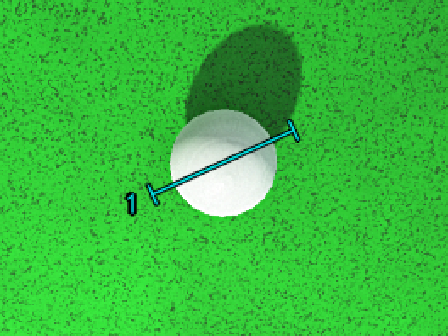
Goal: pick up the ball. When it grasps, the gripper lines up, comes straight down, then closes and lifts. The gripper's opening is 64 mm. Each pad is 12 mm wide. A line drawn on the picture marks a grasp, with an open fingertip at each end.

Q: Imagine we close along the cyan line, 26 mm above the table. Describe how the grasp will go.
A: It's held firmly, and lifts cleanly.
